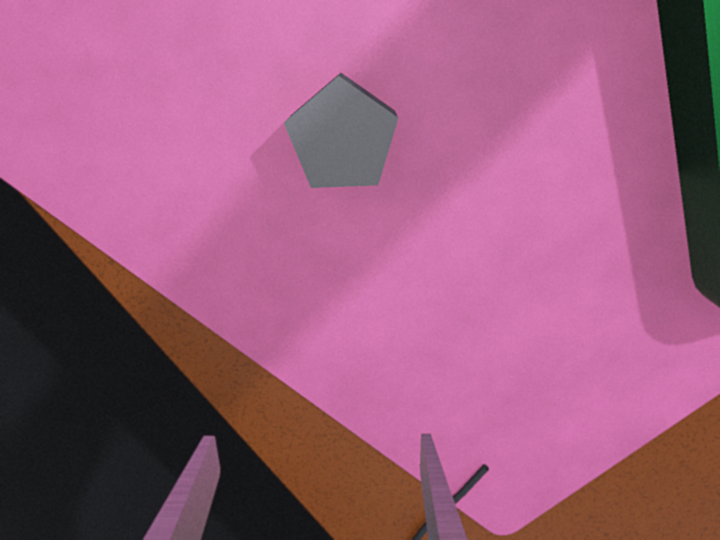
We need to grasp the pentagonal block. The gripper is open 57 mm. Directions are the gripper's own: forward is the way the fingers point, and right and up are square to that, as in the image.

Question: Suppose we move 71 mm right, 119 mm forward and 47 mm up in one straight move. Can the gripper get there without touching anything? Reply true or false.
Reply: true

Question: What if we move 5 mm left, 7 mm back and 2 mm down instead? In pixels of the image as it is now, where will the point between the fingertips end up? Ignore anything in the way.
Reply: (297, 477)

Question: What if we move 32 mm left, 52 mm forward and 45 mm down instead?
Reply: (254, 446)
